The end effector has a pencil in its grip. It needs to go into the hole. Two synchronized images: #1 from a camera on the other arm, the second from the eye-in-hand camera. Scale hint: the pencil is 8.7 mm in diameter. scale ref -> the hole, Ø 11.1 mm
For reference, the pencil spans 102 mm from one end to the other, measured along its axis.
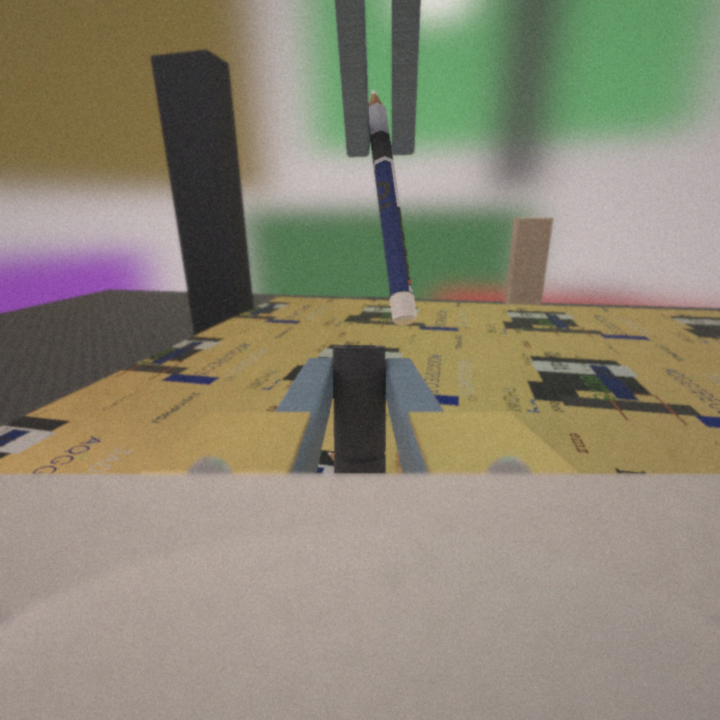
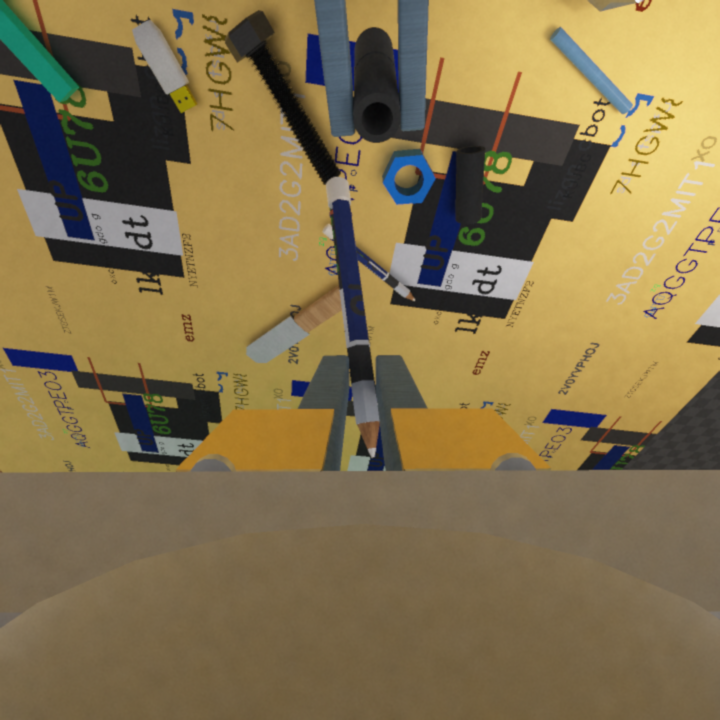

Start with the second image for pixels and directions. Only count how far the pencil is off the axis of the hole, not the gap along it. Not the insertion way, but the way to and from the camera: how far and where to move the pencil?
19.7 mm closer to the camera

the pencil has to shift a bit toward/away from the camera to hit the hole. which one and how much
toward, 19.7 mm

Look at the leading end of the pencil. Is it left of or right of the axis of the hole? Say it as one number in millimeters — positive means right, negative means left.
-14.6

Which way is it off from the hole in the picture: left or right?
Left

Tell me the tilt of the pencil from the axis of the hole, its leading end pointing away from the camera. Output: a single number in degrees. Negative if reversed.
-19

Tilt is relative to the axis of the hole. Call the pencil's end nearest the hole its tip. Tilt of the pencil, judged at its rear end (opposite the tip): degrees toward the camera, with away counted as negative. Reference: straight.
-19°

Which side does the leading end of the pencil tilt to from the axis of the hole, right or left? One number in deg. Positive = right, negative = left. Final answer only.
-7

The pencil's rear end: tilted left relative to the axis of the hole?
no

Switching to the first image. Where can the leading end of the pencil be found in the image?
(405, 322)

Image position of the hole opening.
(359, 346)

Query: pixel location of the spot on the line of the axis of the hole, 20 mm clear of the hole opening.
(358, 282)

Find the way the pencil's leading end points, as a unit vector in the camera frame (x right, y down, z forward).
[0.10, 0.97, -0.24]

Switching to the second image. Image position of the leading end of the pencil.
(336, 183)

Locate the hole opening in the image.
(377, 119)

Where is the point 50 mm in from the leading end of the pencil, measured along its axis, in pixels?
(352, 303)

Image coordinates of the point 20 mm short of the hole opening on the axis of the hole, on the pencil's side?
(378, 149)

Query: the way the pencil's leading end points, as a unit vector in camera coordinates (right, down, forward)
[-0.12, -0.96, 0.27]

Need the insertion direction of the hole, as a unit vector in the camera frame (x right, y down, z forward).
[0.00, -0.83, 0.56]

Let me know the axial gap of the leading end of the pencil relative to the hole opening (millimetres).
7.6 mm

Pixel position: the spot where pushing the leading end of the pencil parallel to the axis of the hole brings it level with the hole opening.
(337, 171)

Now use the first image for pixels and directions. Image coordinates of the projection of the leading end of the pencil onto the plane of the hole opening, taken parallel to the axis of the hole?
(405, 343)
